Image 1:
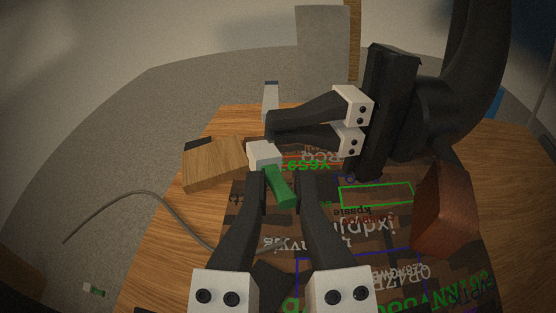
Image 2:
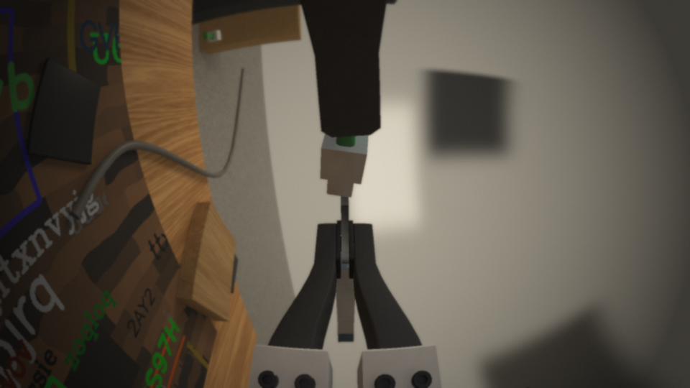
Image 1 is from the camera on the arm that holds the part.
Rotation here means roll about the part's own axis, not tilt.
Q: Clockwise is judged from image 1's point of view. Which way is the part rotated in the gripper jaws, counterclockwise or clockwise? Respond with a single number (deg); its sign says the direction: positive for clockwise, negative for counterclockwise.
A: 6
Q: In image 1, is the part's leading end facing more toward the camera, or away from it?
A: away
